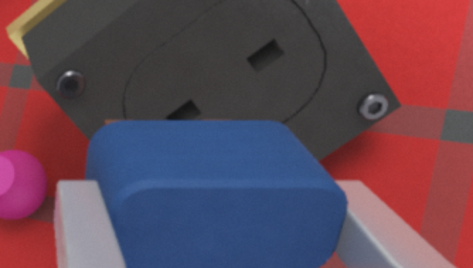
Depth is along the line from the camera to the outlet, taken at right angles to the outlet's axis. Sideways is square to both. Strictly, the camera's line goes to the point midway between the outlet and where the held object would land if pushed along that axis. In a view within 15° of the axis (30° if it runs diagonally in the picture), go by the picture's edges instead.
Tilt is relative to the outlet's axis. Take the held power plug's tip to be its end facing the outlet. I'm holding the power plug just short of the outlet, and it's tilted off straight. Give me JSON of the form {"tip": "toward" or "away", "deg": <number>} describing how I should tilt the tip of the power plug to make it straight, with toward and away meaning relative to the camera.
{"tip": "toward", "deg": 2.4}

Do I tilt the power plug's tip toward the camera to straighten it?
Yes.

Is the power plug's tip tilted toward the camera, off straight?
No.

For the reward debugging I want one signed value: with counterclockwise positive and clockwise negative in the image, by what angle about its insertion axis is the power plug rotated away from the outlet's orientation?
-41.0°

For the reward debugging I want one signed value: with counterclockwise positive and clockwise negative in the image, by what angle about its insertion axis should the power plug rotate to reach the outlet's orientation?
41.0°

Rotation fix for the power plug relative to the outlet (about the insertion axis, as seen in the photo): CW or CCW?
CCW

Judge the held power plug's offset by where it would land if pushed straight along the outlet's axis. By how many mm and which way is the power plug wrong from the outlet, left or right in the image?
15 mm left

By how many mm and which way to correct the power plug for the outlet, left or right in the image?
15 mm right

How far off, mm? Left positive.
15 mm
